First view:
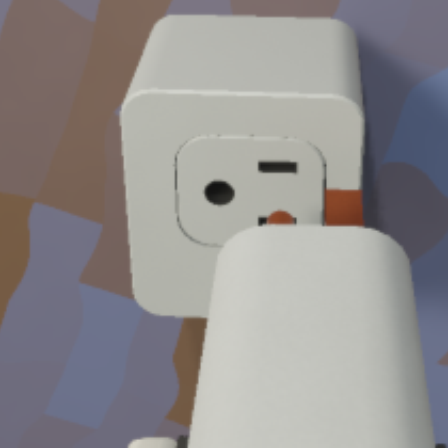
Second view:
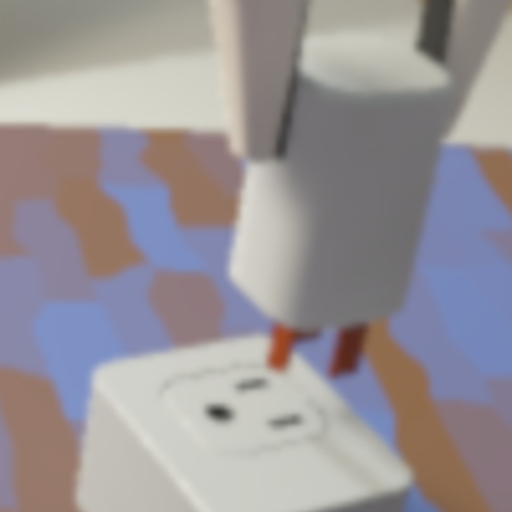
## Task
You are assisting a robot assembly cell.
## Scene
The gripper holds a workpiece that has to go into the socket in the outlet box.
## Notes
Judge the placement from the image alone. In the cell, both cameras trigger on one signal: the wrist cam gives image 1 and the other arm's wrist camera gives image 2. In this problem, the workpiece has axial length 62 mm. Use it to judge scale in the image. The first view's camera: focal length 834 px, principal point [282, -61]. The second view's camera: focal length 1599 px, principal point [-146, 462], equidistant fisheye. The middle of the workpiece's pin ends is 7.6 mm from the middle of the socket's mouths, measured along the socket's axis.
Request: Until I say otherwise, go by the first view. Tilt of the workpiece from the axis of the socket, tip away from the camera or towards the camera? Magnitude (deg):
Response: 0.0°
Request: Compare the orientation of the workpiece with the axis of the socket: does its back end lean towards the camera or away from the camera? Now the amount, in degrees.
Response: 0.0°
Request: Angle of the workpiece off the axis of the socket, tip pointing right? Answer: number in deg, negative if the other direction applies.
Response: 0.0
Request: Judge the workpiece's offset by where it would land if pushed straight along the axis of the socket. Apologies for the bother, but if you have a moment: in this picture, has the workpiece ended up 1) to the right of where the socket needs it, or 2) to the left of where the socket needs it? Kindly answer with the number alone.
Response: 1
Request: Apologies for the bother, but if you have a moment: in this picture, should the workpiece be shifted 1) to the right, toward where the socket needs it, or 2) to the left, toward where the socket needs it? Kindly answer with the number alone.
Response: 2
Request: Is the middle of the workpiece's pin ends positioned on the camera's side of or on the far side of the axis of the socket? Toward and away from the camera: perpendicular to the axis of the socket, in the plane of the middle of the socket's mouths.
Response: Camera's side
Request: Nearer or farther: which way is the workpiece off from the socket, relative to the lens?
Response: Nearer
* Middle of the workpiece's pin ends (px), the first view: [313, 219]
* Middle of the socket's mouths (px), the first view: [250, 194]
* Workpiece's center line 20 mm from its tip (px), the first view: [312, 306]
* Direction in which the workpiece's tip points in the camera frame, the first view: [0.04, -0.37, 0.93]
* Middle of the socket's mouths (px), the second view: [245, 407]
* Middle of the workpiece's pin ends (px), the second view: [302, 362]
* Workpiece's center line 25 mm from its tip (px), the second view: [326, 248]
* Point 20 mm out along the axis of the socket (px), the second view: [264, 318]
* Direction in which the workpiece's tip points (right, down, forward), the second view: [-0.03, 0.80, 0.60]
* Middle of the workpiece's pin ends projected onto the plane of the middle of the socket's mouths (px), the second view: [294, 394]
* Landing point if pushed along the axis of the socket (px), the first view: [313, 192]
